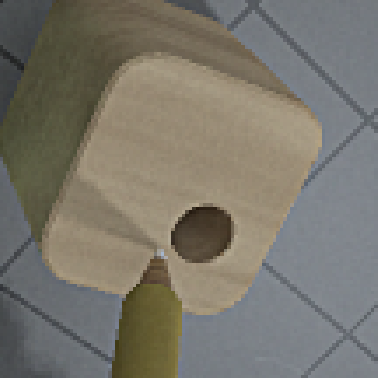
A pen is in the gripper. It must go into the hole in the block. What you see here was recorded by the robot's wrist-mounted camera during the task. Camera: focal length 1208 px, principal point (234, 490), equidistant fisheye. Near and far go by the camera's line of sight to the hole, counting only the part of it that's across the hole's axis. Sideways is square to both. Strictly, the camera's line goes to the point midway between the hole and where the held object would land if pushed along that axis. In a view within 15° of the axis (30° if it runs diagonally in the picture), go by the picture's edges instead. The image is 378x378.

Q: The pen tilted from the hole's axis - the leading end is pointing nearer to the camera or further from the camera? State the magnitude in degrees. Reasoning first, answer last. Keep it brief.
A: Leading end at (160, 250)
30 mm back along its center line: (149, 330)
If it were straight, that would be at (211, 337)
The difference has a component of 32.9 px nearer to the camera
At about 5.17 px/mm, that's 32.9 / 5.17 = 6.4 mm
Its back end leans asin(6.4 / 30) = 12° that way, so its leading end points further from the camera
So: further, 12 degrees

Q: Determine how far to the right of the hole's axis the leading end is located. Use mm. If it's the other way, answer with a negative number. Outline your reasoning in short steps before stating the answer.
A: Leading end at (160, 250), hole at (203, 234)
Gap along the axis ≈ 0.3 mm
Pushed straight in, it lands at (159, 249)
Its miss has a component of 44.5 px to the left
Scale that way ≈ 5.64 px/mm
Offset = 44.5 / 5.64 = 7.9 mm
So: -7.9

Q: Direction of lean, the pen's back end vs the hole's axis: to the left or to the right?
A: left

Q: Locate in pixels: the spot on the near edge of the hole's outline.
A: (188, 211)

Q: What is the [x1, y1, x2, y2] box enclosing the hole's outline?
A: [172, 206, 233, 263]

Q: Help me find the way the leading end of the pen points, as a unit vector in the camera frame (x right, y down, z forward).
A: [0.00, -0.59, 0.81]
